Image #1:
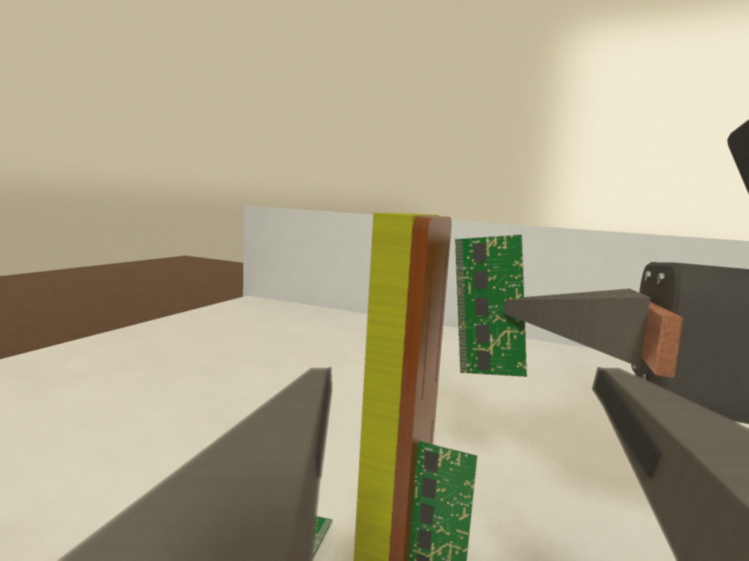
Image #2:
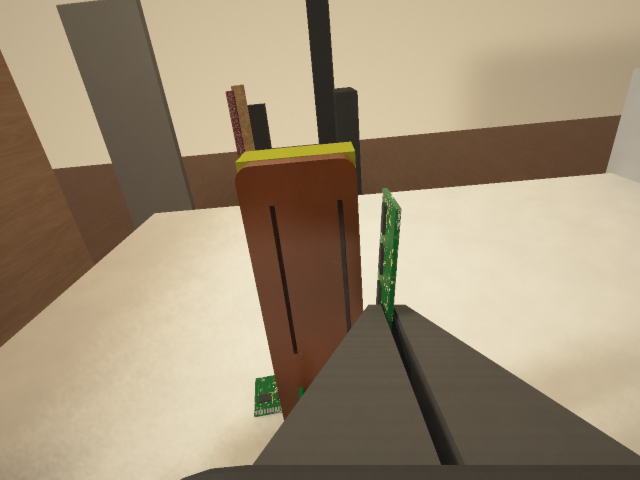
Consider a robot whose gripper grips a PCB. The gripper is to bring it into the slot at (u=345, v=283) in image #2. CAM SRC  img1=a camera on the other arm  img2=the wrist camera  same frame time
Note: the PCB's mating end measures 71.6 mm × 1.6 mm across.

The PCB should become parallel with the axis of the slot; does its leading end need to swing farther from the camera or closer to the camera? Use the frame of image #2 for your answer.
closer
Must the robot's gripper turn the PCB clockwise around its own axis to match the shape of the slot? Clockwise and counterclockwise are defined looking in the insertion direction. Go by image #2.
no
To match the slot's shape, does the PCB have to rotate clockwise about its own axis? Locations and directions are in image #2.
no
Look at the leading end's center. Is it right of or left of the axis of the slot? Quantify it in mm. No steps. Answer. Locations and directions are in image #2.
right, 13.2 mm
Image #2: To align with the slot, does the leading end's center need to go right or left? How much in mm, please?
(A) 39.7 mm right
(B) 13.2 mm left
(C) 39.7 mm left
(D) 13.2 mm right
B
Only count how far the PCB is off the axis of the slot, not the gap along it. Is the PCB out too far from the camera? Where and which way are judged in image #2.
No
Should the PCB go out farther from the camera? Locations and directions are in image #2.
Yes
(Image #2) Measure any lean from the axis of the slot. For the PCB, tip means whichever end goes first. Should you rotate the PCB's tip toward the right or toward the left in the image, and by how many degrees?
Toward the left, 2°
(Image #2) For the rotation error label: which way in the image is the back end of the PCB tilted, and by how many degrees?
Left, 2°
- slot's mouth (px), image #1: [441, 316]
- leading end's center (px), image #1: [457, 306]
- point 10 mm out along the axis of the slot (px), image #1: [460, 319]
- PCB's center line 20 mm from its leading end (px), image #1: [495, 305]
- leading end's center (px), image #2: [379, 280]
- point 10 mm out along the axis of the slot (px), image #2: [347, 297]
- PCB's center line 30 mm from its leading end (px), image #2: [387, 320]
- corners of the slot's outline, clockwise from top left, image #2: [337, 203], [342, 202], [352, 347], [348, 348]
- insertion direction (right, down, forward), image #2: [0.00, -0.44, 0.90]
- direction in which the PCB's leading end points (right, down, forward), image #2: [0.07, -0.30, 0.95]
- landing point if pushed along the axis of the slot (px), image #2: [377, 272]
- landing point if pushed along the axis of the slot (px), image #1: [447, 304]
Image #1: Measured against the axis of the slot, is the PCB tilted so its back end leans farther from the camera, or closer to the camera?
closer
